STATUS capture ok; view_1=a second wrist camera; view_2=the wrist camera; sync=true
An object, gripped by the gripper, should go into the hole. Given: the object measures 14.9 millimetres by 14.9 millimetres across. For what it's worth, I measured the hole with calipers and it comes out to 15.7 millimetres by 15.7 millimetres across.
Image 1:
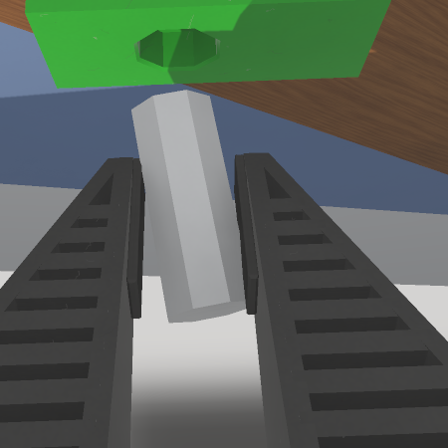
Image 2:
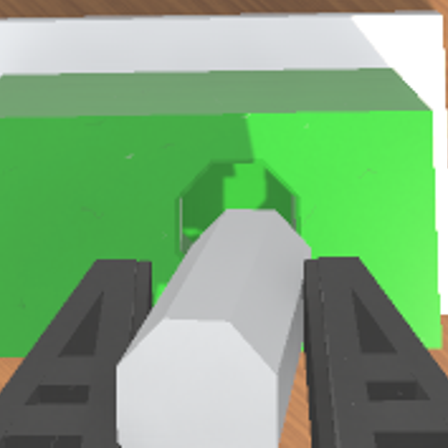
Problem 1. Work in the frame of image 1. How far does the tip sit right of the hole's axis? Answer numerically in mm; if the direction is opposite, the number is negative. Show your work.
Tip at (171, 109), hole at (177, 51)
Gap along the axis ≈ 13.7 mm
Pushed straight in, it lands at (169, 46)
Its miss has a component of 8.0 px left
Scale that way ≈ 5.02 px/mm
Offset = 8.0 / 5.02 = 1.6 mm
Answer: -1.6
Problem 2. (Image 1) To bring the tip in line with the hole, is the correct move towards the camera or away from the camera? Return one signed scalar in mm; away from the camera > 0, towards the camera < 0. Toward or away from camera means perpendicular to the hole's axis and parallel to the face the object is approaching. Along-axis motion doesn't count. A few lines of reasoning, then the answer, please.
Image 1: tip at (171, 109), hole at (177, 51)
Image 2: tip at (251, 273), hole at (237, 225)
Let g be the gap along the axis, d the offset away from image 1's camera, and s the offset to the right in image 1
s ≈ -1.6 mm
In image 1 it looks 11.0 mm out along the axis: 0.87 g + 0.49 d = 11.0
In image 2 it looks 5.5 mm out along the axis: 0.26 g - 0.96 d - 0.05 s = 5.5
Solving: g = 13.7 mm, d = -1.9 mm
Answer: 1.9
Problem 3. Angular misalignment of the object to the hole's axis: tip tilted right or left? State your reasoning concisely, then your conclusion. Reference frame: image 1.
Tip at (171, 109)
30 mm back along its center line: (201, 262)
If it were straight, that would be at (175, 264)
The difference has a component of 26.0 px right
At about 5.68 px/mm, that's 26.0 / 5.68 = 4.6 mm
Its back end leans asin(4.6 / 30) = 9° that way, so its tip points left
Answer: Left
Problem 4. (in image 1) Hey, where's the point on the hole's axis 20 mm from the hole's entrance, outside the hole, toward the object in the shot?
(180, 143)
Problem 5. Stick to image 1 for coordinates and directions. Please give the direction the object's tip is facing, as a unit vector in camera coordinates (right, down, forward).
[-0.19, -0.91, 0.36]
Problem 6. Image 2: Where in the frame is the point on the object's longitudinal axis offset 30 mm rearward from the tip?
(211, 369)
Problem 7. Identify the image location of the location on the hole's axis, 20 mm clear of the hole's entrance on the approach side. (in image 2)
(239, 272)
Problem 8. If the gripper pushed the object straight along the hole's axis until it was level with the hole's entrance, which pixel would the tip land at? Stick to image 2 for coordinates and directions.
(249, 240)
